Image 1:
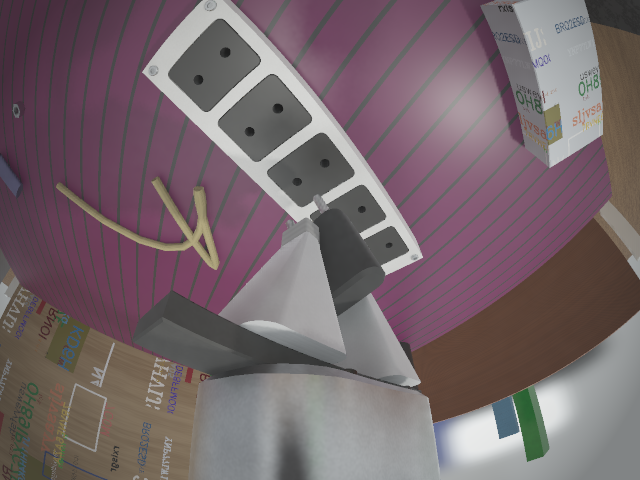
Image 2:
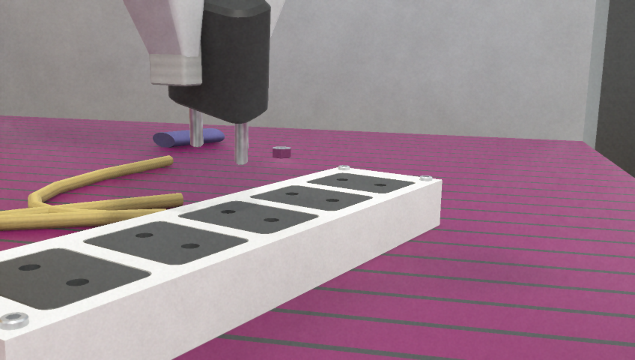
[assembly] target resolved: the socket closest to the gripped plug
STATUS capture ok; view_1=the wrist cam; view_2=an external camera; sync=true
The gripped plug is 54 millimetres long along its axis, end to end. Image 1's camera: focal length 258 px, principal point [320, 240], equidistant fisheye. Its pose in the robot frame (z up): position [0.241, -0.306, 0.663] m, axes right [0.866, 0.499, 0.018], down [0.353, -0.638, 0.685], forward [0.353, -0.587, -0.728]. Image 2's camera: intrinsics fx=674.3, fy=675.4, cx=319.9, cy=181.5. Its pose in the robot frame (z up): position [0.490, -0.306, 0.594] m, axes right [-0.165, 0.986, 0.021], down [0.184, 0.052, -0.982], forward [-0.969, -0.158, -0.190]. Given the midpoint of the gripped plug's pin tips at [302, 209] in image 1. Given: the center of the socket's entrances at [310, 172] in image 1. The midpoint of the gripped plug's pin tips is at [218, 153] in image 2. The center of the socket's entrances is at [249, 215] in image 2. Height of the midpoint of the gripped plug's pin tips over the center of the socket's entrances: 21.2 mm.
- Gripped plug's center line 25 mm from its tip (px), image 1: [321, 245]
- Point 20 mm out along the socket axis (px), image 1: [310, 192]
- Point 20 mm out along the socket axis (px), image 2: [249, 157]
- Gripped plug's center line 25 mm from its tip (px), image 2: [217, 84]
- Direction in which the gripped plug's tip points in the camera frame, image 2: [-0.07, 0.85, 0.53]
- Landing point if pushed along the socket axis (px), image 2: [219, 214]
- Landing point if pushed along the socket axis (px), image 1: [304, 187]

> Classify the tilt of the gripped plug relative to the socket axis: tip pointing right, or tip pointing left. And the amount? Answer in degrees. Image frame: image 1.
21° left

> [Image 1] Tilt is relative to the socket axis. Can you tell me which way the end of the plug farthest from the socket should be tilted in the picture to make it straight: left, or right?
Left

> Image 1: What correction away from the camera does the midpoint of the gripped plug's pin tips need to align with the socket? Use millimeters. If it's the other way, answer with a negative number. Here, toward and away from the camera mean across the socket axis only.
-9.8

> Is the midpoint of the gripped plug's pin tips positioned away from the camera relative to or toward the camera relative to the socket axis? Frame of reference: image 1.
Away

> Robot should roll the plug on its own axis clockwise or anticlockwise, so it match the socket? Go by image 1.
clockwise

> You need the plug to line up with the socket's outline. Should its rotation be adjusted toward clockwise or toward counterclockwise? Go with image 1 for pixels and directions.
It should be adjusted toward clockwise.

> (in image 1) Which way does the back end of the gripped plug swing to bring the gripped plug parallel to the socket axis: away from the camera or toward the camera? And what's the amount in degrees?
3° toward

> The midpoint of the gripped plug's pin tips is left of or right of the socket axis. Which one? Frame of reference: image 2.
Left

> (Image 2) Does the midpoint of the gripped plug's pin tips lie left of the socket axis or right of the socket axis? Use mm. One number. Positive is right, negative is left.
-10.2
